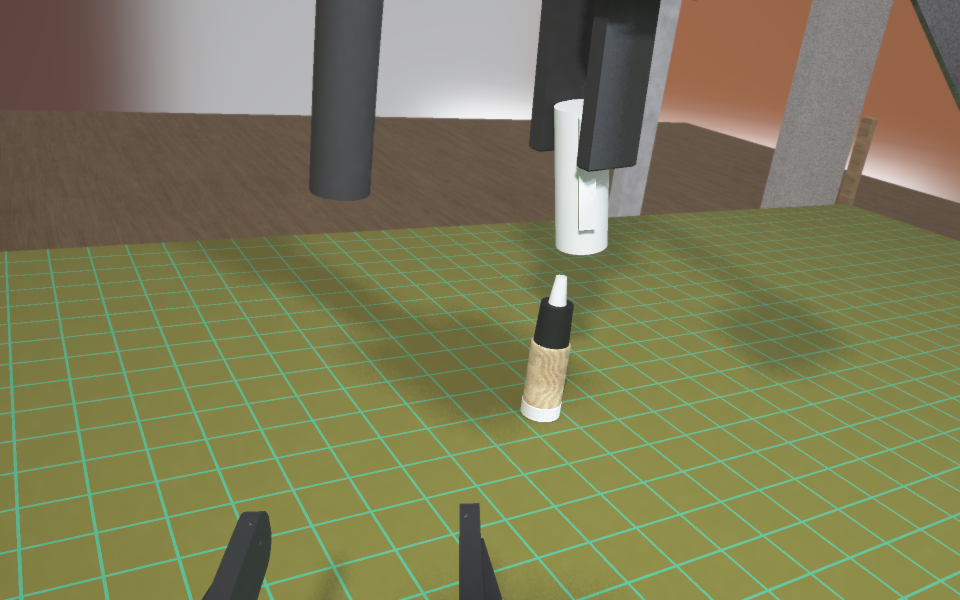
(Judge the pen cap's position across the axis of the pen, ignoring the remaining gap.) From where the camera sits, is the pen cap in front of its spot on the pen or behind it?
behind
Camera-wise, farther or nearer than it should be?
Farther
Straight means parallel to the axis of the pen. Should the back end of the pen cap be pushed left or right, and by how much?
Right, 8.4°
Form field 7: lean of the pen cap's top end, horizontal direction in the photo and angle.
Left, 8.4°
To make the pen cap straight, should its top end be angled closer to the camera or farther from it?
It should be angled farther from the camera.
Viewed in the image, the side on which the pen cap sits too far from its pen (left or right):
Right
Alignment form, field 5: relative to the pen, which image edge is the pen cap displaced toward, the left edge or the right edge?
Right edge
